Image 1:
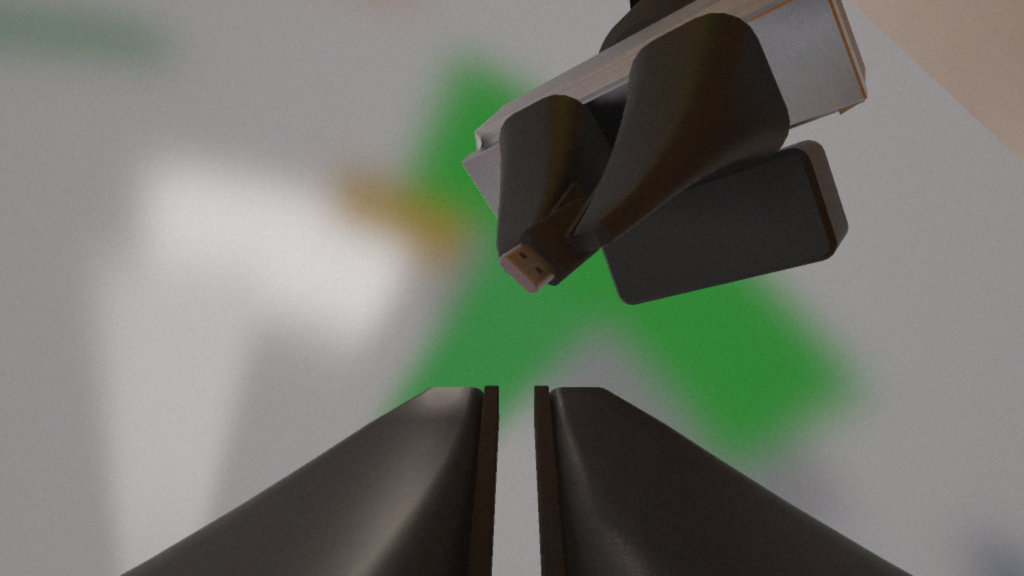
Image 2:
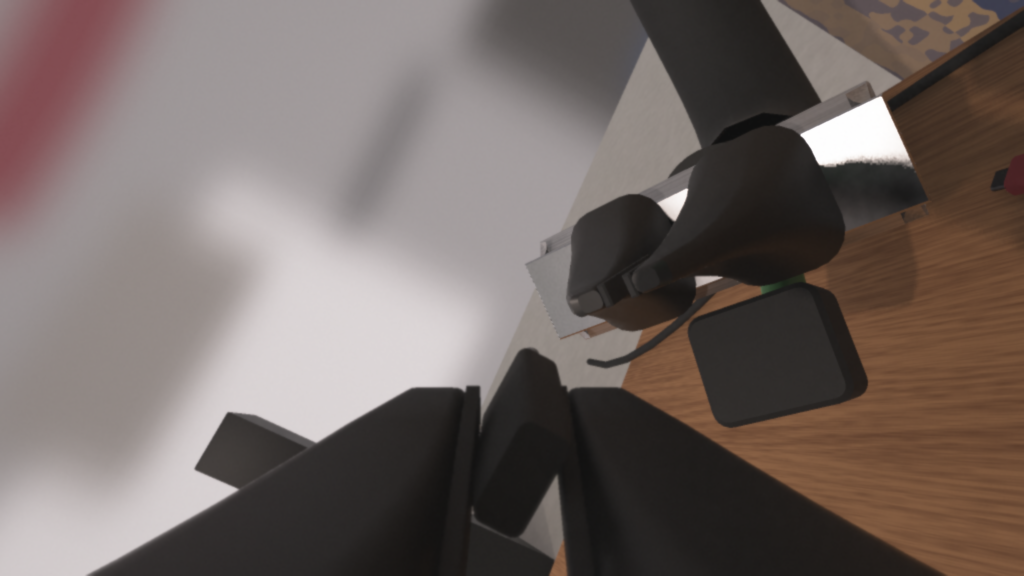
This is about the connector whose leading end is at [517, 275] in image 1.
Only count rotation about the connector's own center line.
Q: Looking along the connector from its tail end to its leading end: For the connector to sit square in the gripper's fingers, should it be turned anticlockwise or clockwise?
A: Anticlockwise

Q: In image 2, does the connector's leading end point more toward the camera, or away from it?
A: Away
